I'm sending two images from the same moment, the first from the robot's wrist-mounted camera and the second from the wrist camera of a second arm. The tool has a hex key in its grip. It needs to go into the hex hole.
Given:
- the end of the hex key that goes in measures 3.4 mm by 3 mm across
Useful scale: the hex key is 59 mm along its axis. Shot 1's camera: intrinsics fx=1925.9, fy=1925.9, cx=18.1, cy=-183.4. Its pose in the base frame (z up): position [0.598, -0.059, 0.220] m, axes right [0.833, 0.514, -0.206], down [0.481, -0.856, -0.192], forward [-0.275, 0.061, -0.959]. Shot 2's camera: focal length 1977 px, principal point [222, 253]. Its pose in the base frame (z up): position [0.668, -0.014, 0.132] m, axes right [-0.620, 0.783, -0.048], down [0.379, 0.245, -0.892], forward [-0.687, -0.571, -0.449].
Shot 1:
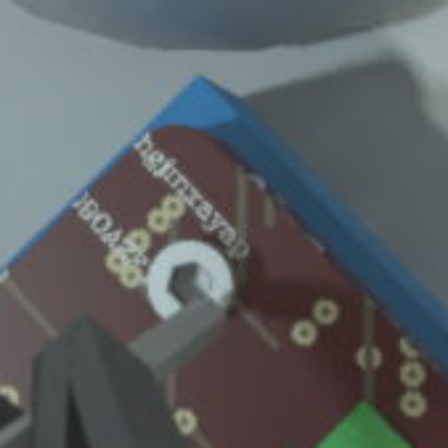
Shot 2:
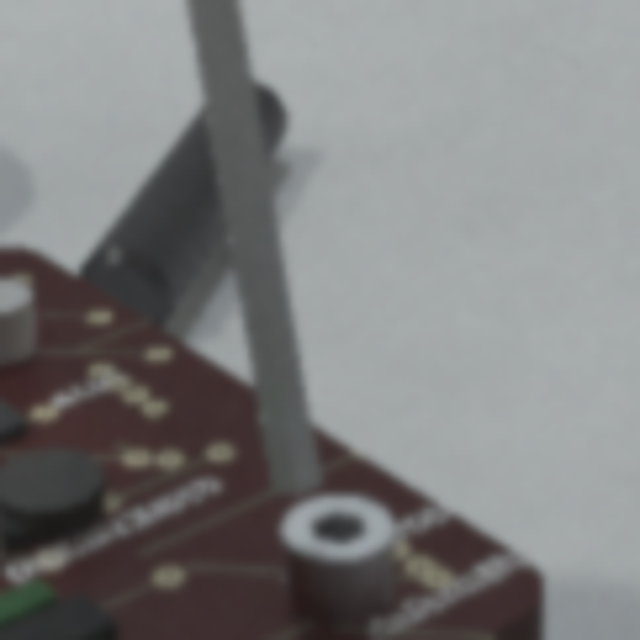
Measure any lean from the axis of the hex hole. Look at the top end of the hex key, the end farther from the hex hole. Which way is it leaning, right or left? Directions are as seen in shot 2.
Left

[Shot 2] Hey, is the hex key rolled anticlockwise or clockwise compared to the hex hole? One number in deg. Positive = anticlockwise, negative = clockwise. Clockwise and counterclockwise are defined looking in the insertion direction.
-1

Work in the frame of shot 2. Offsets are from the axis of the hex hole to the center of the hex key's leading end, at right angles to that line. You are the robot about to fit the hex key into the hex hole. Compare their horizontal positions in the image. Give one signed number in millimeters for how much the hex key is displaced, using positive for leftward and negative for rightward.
+2.5 mm

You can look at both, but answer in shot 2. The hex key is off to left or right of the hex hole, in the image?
Left

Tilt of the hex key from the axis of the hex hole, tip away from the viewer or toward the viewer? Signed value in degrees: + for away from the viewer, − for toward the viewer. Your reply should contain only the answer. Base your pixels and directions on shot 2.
-11

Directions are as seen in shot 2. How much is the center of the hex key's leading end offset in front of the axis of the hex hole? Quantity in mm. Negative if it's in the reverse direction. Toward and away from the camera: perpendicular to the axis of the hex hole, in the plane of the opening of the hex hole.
1.6
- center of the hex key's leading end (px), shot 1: [207, 317]
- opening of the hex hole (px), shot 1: [189, 284]
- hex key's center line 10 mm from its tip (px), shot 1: [169, 344]
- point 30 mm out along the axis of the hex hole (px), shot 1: [134, 303]
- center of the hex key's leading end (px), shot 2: [296, 485]
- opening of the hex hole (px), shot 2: [338, 527]
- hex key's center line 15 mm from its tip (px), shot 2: [256, 253]
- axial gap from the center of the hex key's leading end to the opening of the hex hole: 4.3 mm
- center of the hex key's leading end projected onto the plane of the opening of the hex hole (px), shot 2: [298, 543]
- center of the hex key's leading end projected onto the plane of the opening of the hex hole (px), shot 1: [213, 314]
